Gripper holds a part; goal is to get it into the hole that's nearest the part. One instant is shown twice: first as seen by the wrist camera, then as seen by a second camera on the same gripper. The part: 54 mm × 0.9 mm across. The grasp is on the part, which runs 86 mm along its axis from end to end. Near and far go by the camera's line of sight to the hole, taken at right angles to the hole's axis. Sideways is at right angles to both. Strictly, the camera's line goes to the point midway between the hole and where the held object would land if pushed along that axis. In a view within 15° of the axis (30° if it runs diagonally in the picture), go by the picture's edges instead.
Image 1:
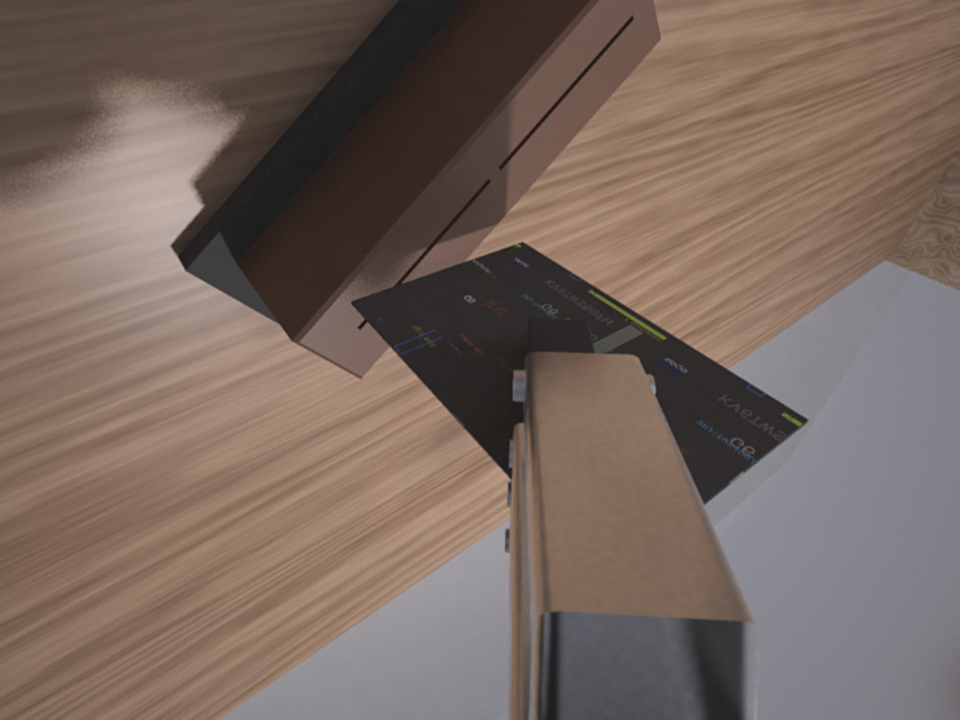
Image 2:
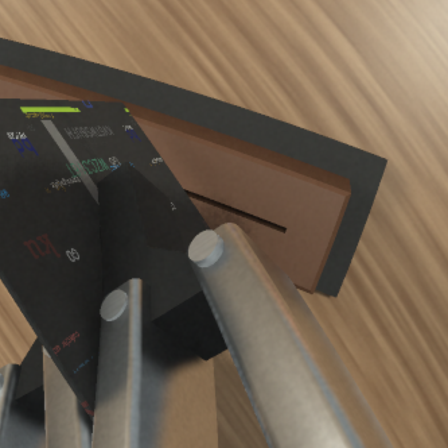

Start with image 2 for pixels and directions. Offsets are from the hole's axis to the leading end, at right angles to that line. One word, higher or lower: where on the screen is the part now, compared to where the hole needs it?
higher
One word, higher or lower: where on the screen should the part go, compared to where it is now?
lower
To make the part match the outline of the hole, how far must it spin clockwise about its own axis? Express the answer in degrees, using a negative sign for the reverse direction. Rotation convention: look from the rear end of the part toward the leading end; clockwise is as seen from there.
-36
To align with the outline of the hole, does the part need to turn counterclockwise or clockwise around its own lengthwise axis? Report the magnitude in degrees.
36° counterclockwise
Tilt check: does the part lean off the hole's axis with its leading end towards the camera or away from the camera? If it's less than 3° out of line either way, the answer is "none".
none
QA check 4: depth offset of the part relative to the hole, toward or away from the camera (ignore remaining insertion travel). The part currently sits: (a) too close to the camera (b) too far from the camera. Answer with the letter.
a
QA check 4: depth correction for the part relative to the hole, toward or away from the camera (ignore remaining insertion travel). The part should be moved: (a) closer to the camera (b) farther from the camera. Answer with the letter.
b
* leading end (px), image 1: (443, 270)
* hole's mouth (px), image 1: (424, 254)
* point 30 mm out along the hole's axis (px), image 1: (489, 307)
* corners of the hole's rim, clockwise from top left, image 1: (486, 180), (489, 184), (362, 327), (359, 325)
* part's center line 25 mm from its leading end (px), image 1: (499, 314)
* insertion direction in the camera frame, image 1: [-0.59, -0.54, 0.60]
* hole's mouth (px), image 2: (189, 193)
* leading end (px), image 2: (182, 189)
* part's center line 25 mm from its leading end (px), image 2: (151, 203)
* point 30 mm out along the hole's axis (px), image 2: (155, 207)
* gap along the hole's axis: 8.0 mm
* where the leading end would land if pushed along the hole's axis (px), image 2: (190, 187)
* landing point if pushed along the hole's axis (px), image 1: (428, 257)
